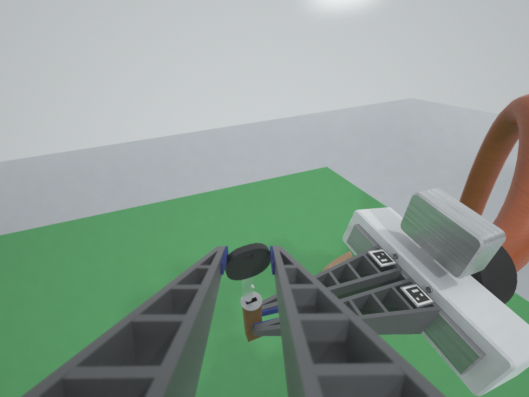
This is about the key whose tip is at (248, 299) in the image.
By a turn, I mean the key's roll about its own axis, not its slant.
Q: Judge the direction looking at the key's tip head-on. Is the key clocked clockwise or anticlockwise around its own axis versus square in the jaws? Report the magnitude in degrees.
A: 20.2° clockwise
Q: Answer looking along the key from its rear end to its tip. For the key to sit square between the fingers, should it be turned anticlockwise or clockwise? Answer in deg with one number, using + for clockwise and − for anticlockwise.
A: +20.2
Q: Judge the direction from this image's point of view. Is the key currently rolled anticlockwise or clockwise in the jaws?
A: Anticlockwise
